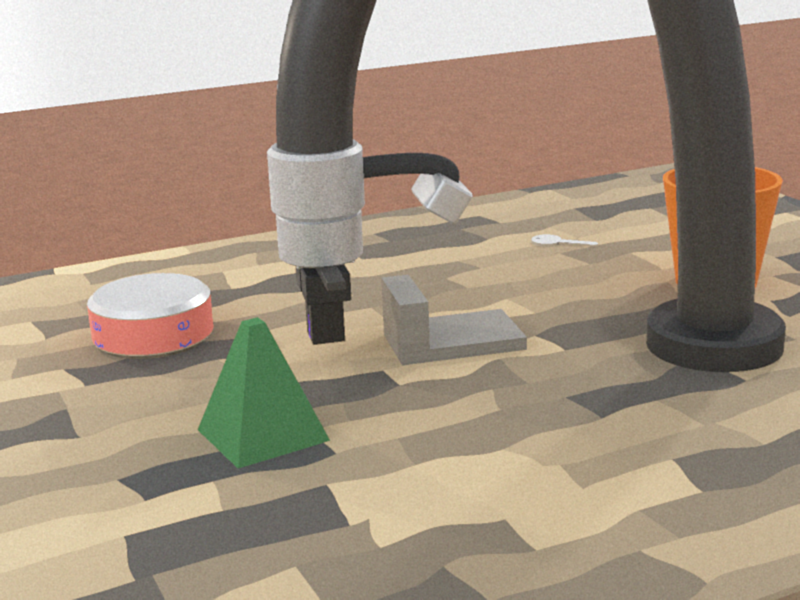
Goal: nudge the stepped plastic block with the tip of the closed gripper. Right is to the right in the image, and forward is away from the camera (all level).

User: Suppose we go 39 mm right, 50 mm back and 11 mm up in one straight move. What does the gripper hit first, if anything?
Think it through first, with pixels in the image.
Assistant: Path of the gripper's tip: (326, 336) to (382, 348)
Height above the table: 15 mm to 26 mm
Nothing is in the way.
Answer: Nothing
